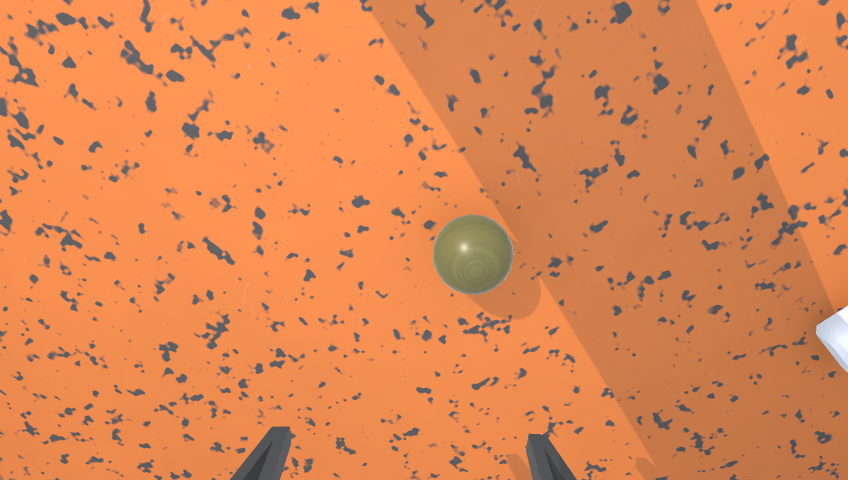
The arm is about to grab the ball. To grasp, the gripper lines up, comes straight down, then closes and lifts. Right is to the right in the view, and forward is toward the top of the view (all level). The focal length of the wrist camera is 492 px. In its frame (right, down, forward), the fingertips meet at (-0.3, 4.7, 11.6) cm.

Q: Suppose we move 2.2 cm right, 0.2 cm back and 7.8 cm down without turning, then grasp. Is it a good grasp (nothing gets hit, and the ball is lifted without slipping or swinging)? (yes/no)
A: no

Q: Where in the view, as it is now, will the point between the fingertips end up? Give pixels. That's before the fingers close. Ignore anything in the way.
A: (472, 289)
